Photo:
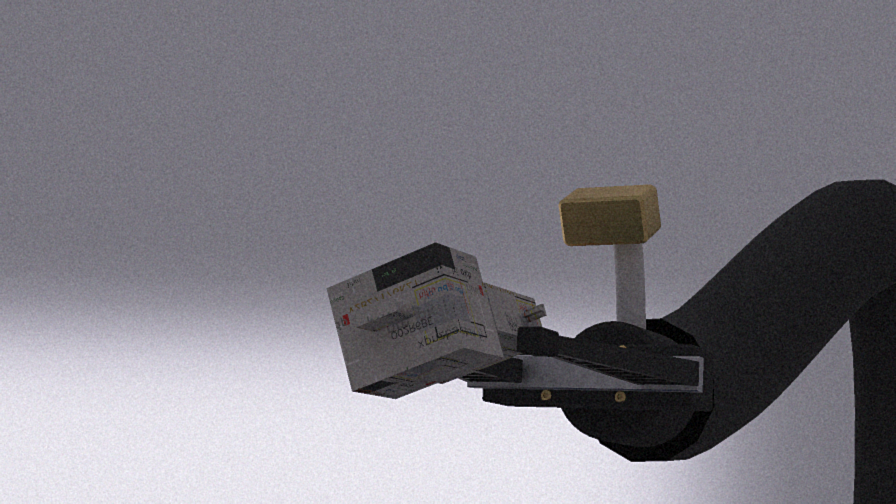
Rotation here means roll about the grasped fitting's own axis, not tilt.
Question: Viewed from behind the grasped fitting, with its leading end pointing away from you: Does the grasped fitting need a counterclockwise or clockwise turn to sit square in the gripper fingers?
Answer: counterclockwise
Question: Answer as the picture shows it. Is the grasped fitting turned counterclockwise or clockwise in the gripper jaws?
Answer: counterclockwise
